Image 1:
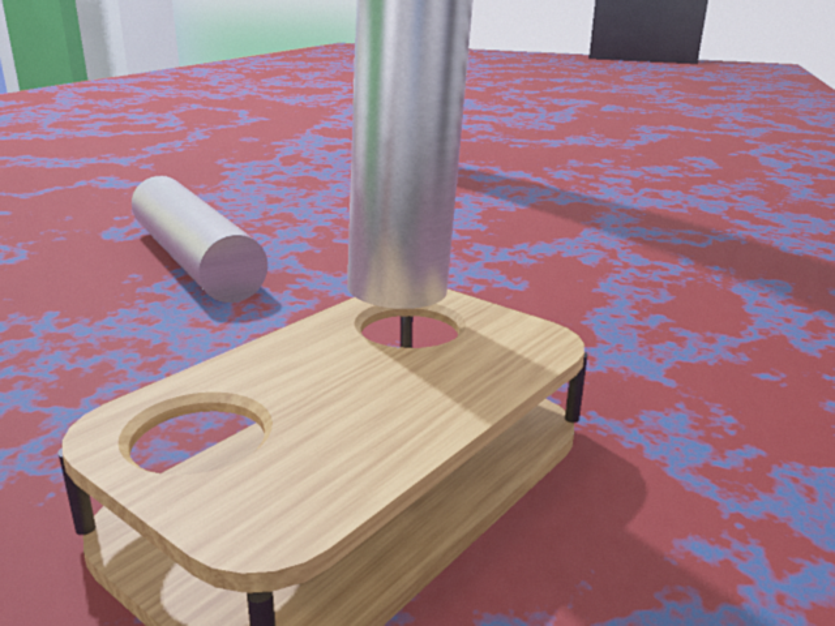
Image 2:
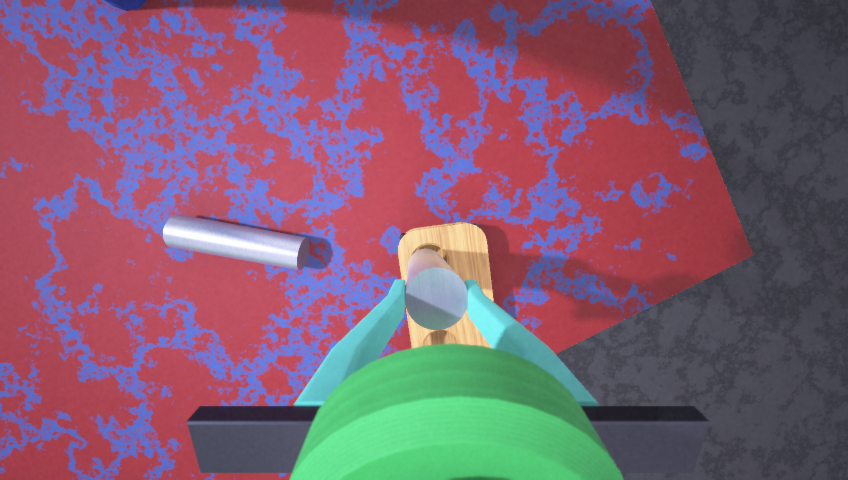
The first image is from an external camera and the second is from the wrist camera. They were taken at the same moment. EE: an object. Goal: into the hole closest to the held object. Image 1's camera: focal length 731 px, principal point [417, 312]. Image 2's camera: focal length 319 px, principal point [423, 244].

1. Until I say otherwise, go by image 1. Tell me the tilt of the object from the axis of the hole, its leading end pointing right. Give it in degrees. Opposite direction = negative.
-3
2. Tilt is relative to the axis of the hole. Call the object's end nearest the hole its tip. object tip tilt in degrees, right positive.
-3
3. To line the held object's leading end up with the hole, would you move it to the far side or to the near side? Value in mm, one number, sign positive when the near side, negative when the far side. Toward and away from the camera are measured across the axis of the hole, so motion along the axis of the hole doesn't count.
1.6
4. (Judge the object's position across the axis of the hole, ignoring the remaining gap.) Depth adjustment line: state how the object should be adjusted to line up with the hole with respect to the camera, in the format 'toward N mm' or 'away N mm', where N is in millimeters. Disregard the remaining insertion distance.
toward 1.6 mm
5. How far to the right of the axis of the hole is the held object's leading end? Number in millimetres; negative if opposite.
-4.2
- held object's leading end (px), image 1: [397, 288]
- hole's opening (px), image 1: [410, 322]
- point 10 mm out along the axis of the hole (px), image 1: [410, 294]
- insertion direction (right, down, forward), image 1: [-0.02, 0.91, 0.41]
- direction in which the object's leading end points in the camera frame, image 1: [-0.07, 0.92, 0.40]
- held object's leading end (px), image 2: [425, 266]
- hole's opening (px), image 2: [429, 262]
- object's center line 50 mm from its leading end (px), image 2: [429, 276]
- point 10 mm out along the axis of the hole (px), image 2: [430, 264]
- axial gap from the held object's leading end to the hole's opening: 11.2 mm
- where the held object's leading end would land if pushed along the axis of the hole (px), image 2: [425, 264]
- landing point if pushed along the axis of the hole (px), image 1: [397, 320]
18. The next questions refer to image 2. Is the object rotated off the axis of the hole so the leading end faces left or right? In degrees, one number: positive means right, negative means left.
-1
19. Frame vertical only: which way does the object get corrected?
Toward the top
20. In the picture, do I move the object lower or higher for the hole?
Move it higher in the picture.
